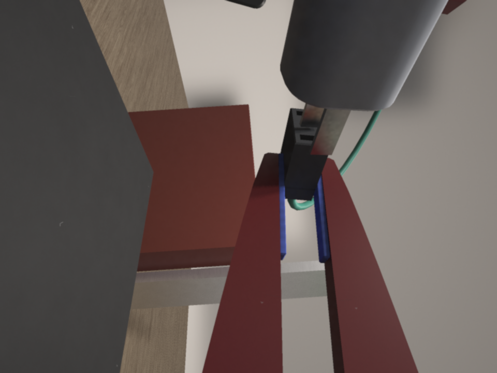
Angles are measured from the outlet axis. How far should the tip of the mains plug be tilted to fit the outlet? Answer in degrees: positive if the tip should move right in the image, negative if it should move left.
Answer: +2.0°
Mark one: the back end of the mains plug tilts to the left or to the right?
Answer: right
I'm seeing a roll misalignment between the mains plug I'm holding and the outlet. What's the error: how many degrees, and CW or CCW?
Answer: 7.4° CCW
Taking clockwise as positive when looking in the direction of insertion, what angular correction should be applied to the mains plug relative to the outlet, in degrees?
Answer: 7.4°
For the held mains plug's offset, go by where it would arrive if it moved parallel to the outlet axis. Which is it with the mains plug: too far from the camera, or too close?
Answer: Too close to the camera, 8 mm.
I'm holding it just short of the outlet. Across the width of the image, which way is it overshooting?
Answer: To the right.
